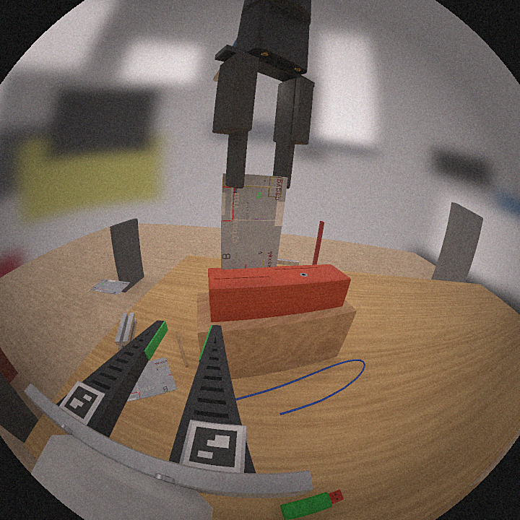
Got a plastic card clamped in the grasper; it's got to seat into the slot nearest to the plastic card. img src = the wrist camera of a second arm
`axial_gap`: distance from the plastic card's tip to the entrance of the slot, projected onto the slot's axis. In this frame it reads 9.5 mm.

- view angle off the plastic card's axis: 60 degrees
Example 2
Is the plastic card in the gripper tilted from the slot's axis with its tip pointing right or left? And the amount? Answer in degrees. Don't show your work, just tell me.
0 degrees
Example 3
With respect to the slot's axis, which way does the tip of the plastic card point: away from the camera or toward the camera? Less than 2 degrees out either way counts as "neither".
away
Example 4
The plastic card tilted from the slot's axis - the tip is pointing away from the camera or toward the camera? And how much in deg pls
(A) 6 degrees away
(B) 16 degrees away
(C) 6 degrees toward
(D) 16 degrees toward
A
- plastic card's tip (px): [249, 268]
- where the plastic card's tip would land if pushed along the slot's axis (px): [248, 277]
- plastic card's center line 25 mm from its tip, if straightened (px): [251, 243]
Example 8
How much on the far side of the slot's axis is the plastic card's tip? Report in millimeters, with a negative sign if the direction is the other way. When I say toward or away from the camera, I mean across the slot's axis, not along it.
2.5
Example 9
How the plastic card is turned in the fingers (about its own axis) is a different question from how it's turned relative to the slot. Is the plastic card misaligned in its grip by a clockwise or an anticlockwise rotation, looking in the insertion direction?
Clockwise
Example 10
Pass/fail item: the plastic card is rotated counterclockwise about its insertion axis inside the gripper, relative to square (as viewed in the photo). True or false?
False
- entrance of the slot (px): [242, 277]
